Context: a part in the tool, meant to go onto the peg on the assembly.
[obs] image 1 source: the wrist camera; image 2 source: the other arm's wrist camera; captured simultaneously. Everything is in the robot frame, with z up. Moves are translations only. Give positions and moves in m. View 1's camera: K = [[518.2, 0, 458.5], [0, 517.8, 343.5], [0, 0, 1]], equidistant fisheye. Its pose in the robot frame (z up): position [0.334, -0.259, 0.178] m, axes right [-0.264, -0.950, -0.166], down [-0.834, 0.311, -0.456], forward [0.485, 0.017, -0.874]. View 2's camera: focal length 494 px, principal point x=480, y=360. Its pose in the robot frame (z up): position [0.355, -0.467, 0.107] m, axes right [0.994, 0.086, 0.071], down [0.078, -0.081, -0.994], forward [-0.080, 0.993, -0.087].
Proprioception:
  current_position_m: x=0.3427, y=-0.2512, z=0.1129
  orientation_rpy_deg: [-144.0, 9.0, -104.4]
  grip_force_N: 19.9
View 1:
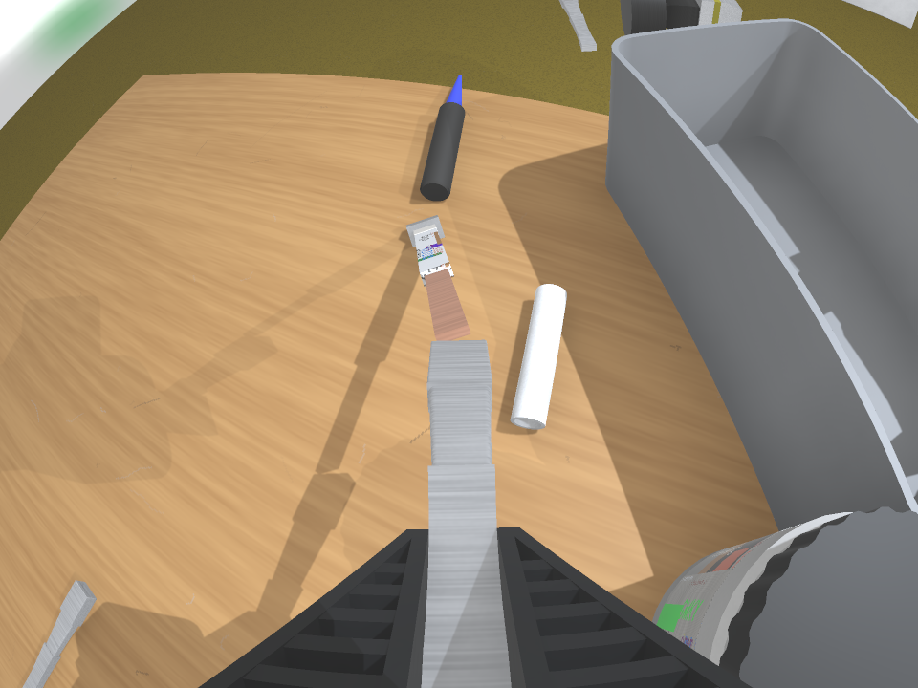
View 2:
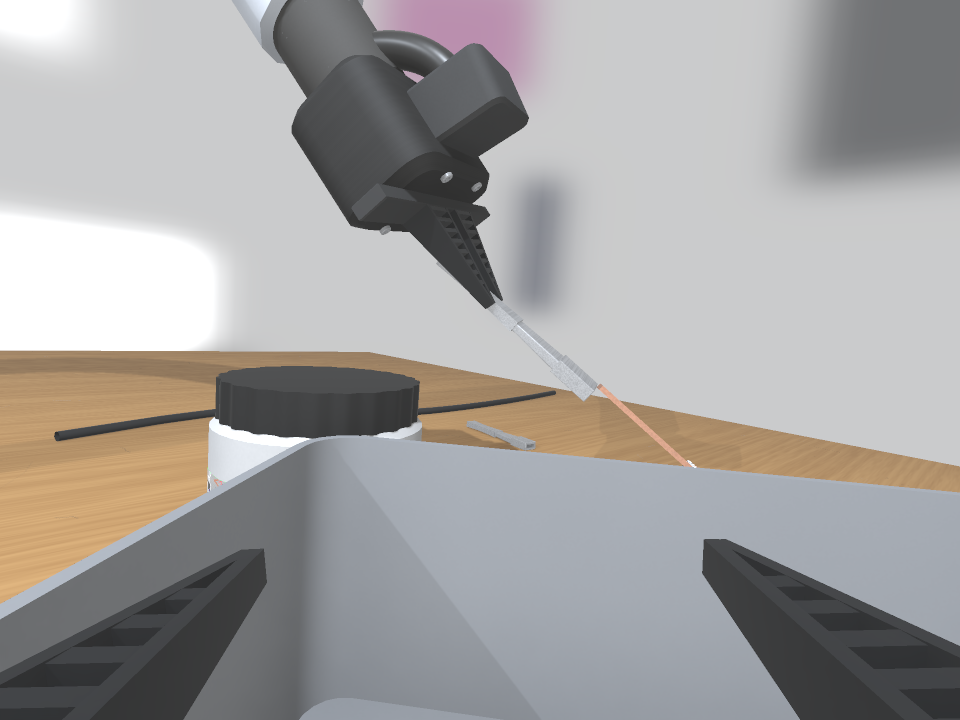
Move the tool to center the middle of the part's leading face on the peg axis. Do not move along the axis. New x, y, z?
x=0.3454, y=-0.2513, z=0.1164
